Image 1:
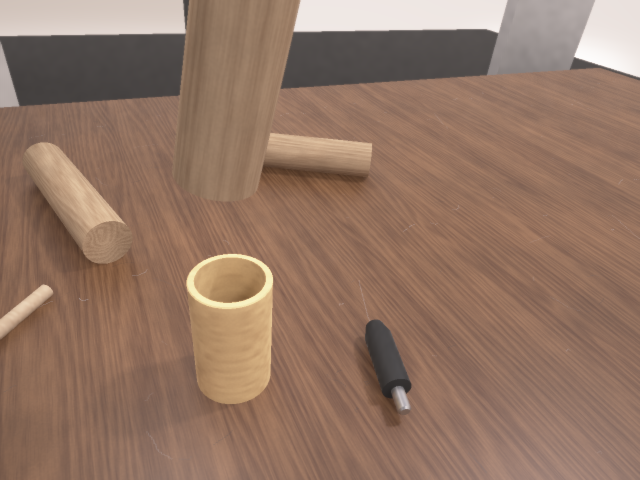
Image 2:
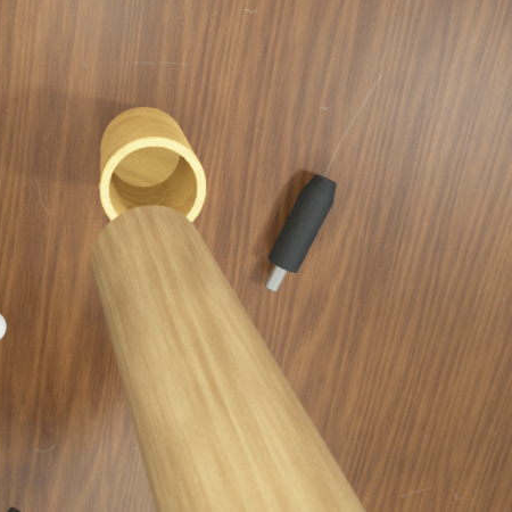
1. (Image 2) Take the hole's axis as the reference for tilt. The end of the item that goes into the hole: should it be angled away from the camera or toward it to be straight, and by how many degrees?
Away from the camera, 9°
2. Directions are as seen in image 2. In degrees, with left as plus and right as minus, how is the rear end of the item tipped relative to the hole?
-7°
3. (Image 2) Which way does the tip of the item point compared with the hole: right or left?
Left
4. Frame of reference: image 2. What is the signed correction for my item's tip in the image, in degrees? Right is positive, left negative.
7°
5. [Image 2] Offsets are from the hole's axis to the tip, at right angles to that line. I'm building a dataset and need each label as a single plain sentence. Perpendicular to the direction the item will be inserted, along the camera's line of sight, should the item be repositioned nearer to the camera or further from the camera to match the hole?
It should be repositioned nearer to the camera.
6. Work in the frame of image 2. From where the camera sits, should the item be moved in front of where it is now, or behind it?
in front
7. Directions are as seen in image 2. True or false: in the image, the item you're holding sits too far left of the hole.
True
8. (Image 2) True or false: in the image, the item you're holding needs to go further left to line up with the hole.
False
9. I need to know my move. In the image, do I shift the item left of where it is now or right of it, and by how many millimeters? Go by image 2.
Right of it, 4.9 mm
